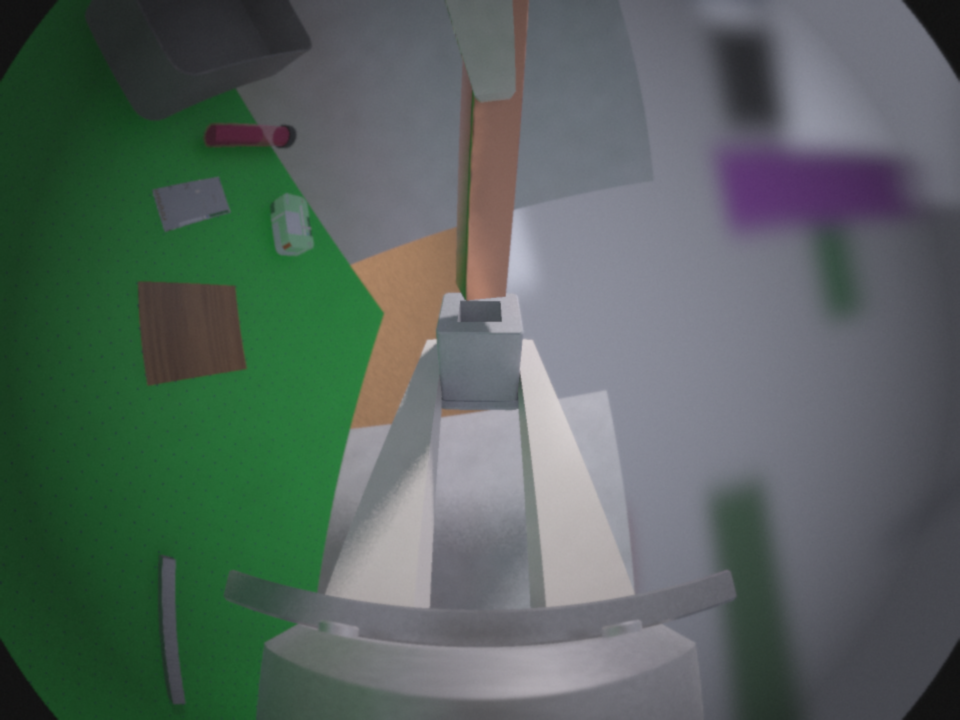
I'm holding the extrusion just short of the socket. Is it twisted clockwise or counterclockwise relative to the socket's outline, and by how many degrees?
Counterclockwise, 17 degrees.
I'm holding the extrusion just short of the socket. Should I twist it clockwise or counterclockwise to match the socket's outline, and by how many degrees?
Clockwise, 17 degrees.
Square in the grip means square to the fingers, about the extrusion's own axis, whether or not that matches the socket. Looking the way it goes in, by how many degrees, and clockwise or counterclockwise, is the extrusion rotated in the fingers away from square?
It's rotated 16° counterclockwise away from square.
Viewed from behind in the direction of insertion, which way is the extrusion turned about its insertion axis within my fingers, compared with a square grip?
Anticlockwise
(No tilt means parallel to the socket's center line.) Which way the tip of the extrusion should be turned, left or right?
It should be turned to the right.
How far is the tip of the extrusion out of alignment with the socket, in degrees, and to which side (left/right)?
3 degrees, left
